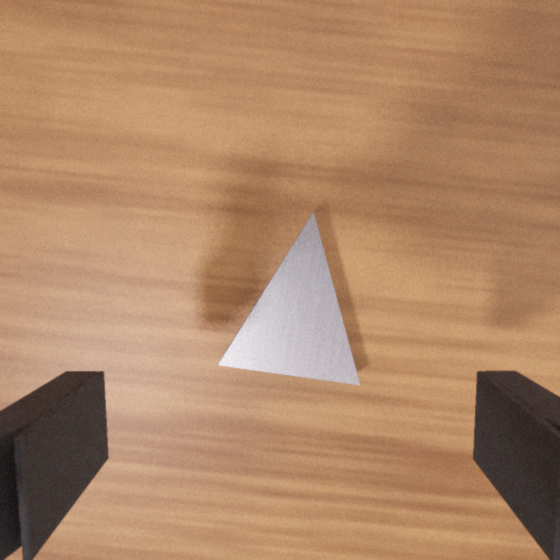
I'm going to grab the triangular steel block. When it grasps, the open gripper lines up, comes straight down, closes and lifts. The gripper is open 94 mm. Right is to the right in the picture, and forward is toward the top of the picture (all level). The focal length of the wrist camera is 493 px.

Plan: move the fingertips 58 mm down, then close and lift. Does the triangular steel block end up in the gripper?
Yes

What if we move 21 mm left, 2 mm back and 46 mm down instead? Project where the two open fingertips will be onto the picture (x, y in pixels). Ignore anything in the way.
[96, 367] and [363, 367]
